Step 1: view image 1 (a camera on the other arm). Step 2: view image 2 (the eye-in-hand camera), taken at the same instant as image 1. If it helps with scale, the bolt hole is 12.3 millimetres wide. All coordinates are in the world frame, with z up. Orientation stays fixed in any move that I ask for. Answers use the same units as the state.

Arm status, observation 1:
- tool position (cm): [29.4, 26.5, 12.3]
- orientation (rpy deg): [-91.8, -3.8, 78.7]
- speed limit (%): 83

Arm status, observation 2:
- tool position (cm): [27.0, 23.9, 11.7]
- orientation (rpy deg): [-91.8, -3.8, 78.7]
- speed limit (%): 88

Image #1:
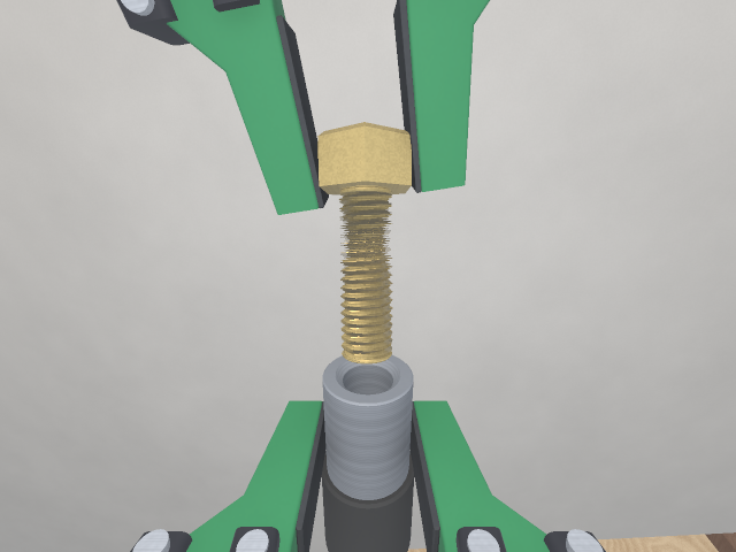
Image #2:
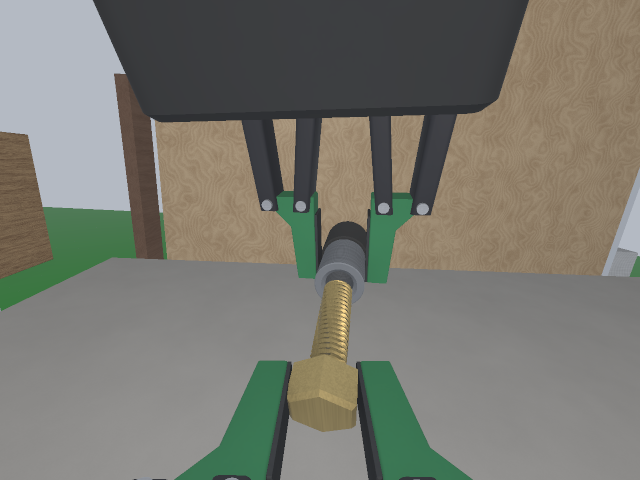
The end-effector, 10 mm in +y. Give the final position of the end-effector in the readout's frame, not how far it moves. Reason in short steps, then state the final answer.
Now at [27.0, 23.9, 11.7]
Move by [0.0, 1.0, 0.0]
x: 27.0 + 0.0 = 27.0
y: 23.9 + 1.0 = 24.9
z: 11.7 + 0.0 = 11.7
Final answer: [27.0, 24.9, 11.7]
